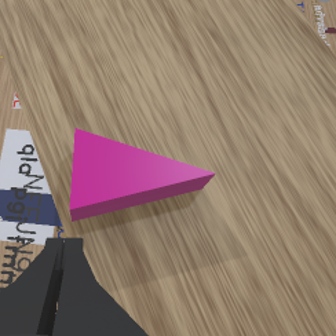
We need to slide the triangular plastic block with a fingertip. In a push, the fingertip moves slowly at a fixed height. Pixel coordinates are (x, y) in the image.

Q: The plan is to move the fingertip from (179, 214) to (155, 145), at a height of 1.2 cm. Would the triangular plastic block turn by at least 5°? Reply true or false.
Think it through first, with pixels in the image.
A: In the image, it goes mostly up.
The center of mass is at (118, 177).
The push's line passes right of the center of mass.
Pushing up, right of the center of mass, turns it counterclockwise.
Answer: true
